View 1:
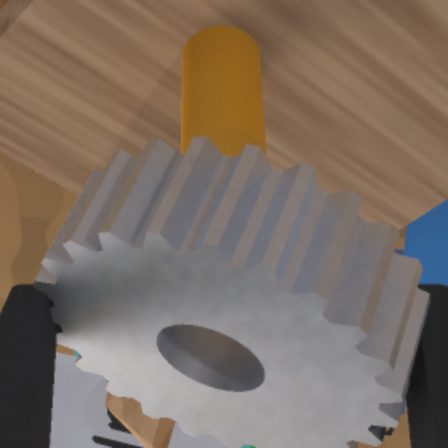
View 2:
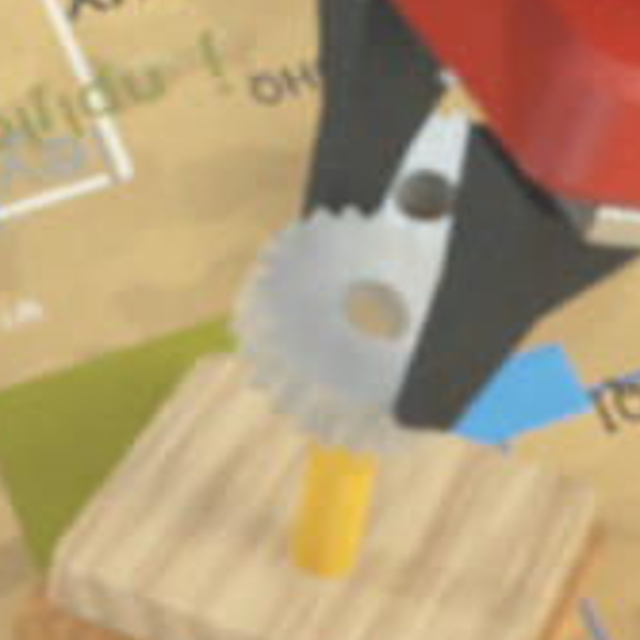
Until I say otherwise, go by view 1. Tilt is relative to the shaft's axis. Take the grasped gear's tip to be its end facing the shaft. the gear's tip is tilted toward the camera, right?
yes
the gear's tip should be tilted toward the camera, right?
no
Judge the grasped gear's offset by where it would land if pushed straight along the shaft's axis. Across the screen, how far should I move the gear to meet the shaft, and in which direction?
2.7 mm to the left
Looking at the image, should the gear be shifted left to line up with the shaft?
Yes
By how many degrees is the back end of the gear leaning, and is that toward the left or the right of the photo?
21°, toward the left.
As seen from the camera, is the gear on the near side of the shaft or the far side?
near
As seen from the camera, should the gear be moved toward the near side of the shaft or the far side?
far
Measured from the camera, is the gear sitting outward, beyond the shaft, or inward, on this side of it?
Inward
